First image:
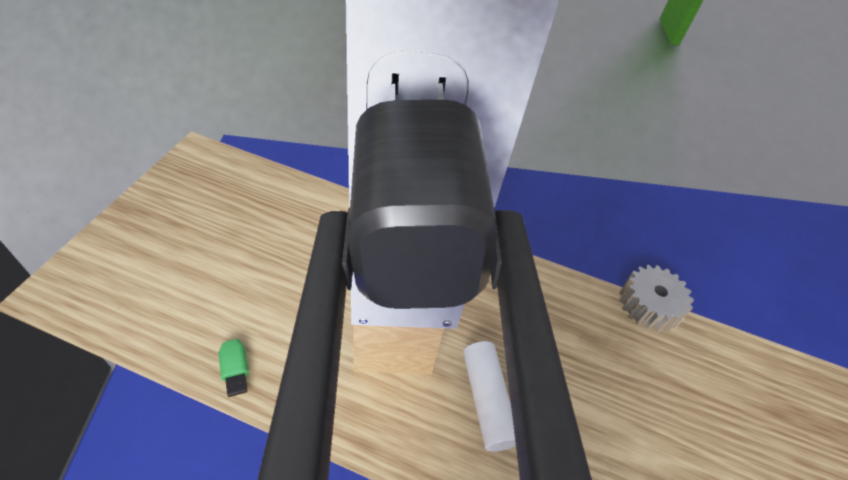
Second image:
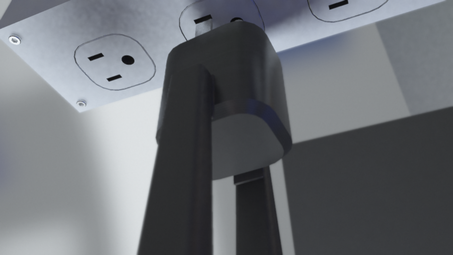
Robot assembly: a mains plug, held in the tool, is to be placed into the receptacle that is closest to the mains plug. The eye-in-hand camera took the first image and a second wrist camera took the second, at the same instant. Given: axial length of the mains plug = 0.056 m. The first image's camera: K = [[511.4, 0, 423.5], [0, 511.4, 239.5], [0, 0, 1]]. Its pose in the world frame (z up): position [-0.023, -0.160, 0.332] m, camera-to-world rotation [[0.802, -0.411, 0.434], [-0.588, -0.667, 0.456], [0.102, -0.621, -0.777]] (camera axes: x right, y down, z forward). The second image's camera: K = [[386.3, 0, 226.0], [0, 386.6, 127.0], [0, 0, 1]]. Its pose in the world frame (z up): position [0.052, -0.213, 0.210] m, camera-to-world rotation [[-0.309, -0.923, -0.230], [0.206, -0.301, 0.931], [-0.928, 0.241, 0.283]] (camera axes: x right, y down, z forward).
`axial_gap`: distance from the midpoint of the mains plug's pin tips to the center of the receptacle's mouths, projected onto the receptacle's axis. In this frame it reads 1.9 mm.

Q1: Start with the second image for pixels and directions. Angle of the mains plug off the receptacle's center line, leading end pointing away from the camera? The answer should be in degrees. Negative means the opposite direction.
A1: +1
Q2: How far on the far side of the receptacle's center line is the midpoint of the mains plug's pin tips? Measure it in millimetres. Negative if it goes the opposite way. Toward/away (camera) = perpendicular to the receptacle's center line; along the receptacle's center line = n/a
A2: -0.3
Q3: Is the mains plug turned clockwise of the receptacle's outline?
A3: No.
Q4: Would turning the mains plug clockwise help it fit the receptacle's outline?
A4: Yes.
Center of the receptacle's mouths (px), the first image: [416, 101]
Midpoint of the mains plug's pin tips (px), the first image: [416, 108]
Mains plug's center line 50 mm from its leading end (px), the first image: [422, 250]
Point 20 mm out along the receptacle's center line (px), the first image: [416, 149]
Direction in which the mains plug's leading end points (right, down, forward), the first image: [-0.04, -0.78, 0.62]
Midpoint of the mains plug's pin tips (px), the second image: [224, 30]
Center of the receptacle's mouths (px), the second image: [222, 28]
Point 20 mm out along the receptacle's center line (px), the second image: [222, 64]
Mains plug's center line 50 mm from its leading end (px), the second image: [224, 135]
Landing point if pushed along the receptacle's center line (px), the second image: [224, 27]
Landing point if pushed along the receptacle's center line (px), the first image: [416, 104]
